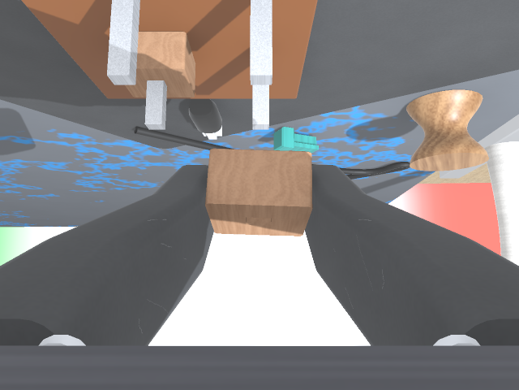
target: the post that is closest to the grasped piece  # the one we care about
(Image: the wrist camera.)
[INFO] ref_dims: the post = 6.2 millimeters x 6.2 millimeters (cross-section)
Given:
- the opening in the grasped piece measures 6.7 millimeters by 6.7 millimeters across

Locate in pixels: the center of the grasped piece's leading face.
[260, 170]

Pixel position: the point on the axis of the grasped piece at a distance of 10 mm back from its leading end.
[259, 205]

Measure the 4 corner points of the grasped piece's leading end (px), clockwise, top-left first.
[209, 147], [312, 150], [302, 189], [218, 186]

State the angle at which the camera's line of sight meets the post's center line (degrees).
65

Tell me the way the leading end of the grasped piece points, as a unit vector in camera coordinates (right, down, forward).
[0.03, -0.93, 0.36]

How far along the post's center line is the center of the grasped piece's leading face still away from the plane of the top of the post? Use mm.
26.4 mm

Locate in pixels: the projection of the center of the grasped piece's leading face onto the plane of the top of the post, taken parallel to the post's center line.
[260, 80]

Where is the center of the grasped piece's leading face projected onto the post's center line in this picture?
[261, 170]

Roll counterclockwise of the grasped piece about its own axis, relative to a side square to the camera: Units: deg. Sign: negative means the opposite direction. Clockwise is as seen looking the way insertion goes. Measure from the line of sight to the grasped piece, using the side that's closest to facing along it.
+1

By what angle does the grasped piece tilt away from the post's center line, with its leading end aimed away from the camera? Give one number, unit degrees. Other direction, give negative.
+11

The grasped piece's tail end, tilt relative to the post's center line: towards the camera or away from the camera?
Towards

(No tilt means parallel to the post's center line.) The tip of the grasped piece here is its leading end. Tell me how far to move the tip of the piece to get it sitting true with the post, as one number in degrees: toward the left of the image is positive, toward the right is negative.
2°
